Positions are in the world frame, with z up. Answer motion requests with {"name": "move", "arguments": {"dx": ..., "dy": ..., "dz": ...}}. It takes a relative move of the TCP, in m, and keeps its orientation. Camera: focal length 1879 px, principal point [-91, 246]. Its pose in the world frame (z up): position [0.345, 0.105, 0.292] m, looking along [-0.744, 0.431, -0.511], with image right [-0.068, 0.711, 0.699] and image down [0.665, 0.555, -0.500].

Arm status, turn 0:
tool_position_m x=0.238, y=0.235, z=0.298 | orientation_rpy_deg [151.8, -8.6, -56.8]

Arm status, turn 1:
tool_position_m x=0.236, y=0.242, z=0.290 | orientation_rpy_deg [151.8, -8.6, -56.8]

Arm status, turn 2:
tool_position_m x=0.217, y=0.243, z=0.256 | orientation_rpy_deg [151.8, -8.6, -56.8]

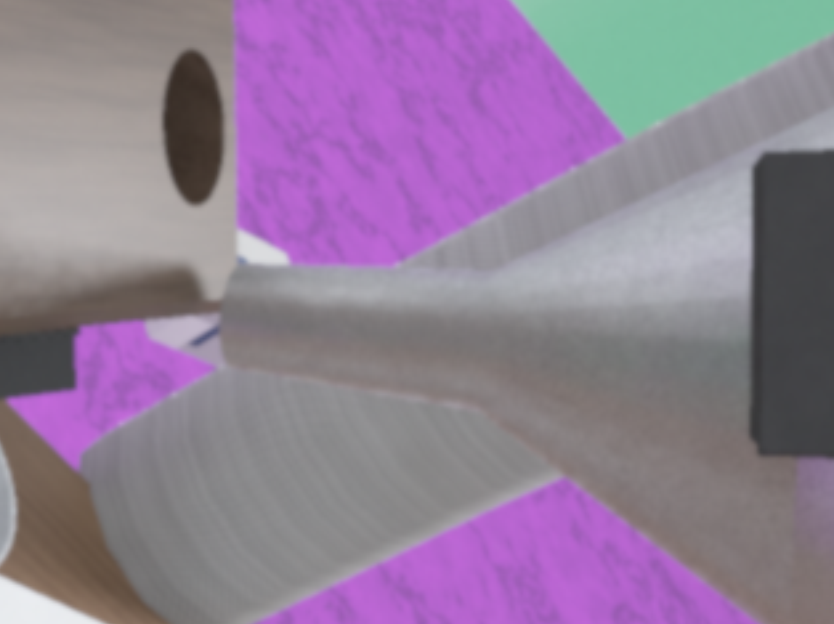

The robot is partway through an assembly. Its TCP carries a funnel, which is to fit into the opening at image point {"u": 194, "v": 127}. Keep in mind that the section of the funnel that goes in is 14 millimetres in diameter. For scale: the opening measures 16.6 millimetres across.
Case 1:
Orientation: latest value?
[151.8, -8.6, -56.8]
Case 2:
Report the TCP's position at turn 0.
x=0.238, y=0.235, z=0.298
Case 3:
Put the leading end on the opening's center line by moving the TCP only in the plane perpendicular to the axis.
{"name": "move", "arguments": {"dx": -0.012, "dy": -0.013, "dz": 0.010}}
